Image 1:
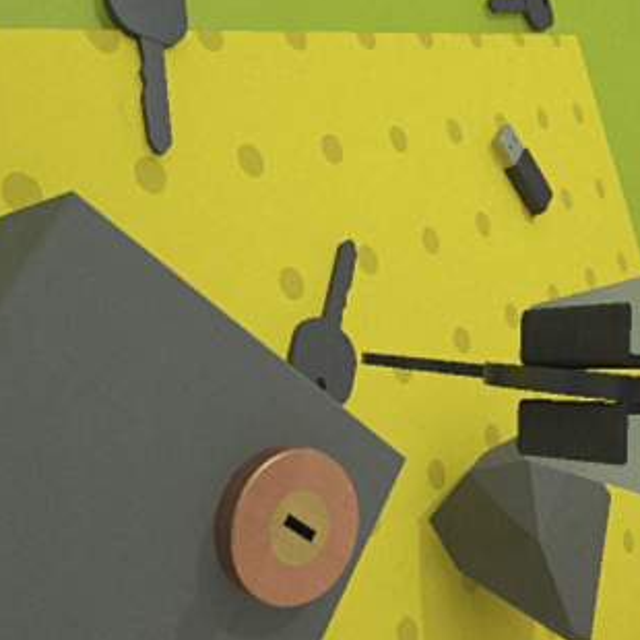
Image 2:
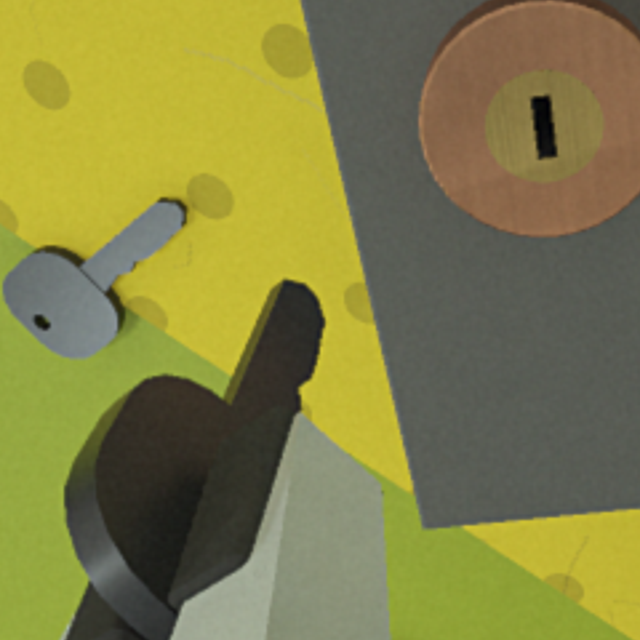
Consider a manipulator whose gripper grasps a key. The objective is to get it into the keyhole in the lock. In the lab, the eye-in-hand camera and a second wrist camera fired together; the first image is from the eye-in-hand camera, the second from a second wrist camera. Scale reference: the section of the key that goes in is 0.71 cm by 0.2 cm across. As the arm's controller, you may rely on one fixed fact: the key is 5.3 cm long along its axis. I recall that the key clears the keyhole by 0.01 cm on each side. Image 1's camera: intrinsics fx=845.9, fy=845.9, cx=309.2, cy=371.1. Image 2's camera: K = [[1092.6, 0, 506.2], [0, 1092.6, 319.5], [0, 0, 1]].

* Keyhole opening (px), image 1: [299, 528]
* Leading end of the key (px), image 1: [365, 358]
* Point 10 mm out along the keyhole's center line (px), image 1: [336, 539]
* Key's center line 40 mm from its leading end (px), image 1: [579, 381]
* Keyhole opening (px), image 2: [544, 127]
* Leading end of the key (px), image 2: [304, 295]
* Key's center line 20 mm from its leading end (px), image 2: [270, 388]
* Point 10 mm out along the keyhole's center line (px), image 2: [546, 164]
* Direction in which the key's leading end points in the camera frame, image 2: [0.00, -0.45, 0.89]
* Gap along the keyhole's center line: 10.5 mm
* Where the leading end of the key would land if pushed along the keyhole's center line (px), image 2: [319, 249]
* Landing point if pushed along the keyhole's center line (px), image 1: [326, 356]
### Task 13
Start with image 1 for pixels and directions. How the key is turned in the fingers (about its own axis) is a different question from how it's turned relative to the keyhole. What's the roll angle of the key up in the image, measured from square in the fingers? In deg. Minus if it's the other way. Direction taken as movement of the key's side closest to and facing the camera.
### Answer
0
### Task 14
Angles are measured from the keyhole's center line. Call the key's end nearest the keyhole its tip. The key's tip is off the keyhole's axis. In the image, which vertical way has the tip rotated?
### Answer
Up
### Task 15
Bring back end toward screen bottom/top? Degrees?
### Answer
Toward screen top, 3°
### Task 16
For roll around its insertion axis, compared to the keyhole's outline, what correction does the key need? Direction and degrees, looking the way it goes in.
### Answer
Clockwise 30°
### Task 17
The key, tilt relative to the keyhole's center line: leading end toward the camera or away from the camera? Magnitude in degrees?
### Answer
Toward, 4°
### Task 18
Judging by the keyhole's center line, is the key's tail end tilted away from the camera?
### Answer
Yes
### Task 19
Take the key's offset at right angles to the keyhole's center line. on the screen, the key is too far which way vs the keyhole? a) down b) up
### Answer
b
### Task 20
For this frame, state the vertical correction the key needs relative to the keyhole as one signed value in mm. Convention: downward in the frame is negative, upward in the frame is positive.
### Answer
-30.1 mm
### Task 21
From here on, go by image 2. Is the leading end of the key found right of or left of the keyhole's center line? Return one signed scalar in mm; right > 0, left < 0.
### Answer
-22.8
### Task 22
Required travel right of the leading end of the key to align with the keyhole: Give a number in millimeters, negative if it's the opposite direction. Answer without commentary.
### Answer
22.8
